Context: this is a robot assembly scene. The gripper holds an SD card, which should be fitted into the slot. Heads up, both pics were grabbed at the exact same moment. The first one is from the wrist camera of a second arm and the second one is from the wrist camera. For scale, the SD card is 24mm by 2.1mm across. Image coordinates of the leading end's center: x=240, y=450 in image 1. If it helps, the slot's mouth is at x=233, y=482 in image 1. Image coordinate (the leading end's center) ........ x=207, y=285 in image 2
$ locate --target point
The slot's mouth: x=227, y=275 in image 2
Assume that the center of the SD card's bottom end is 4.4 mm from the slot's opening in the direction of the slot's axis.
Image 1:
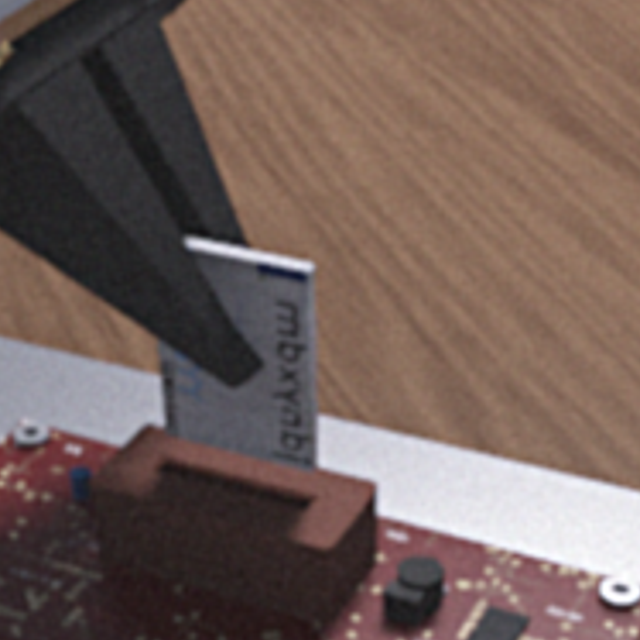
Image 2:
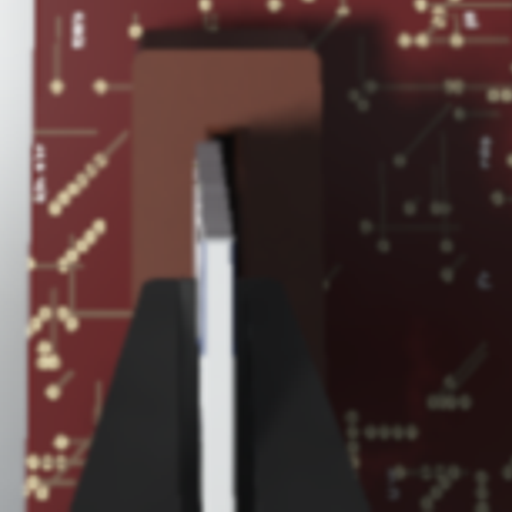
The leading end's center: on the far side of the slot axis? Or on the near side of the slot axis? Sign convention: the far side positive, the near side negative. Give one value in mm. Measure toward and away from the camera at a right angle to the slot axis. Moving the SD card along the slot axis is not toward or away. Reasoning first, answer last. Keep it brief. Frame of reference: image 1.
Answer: Image 1: leading end at x=240, y=450, slot at x=233, y=482
Image 2: leading end at x=207, y=285, slot at x=227, y=275
Let g be the gap along the axis, d the offset away from image 1's camera, and s the offset to the right in image 1
s ≈ 1.4 mm
In image 1 it looks 4.5 mm out along the axis: 0.82 g + 0.57 d = 4.5
In image 2 it looks -1.9 mm across the axis (right is positive): -0.93 d - 0.38 s = -1.9
Solving: g = 4.5 mm, d = 1.5 mm
Final answer: 1.5
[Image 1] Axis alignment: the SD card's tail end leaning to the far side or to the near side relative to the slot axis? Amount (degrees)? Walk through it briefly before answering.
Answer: If it were straight, the SD card would be seen about 56° from end-on
It's seen about 56° from end-on
Its tail end leans 56 - 56 = 0°
Final answer: 0°
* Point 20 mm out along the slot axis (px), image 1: x=226, y=363
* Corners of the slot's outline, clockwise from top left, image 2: x=212, y=133, x=241, y=133, x=244, y=423, x=213, y=423
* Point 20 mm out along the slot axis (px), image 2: x=237, y=352
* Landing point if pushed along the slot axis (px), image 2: x=206, y=270
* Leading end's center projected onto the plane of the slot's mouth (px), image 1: x=242, y=476
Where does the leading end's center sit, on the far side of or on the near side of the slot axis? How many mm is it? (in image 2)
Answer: 0.7 mm to the near side
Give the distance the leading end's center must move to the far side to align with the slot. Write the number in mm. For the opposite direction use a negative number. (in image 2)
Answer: 0.7
